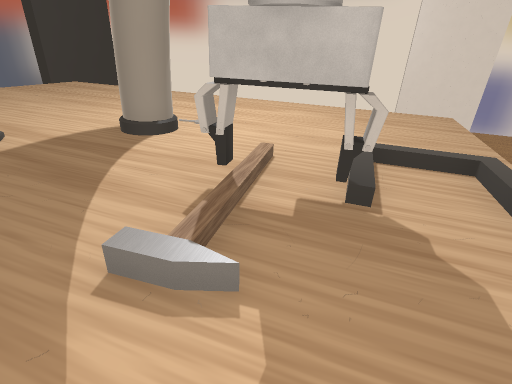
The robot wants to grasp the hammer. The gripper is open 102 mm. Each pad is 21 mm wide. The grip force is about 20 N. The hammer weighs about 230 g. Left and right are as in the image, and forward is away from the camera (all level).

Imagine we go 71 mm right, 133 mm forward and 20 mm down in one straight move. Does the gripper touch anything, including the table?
Yes
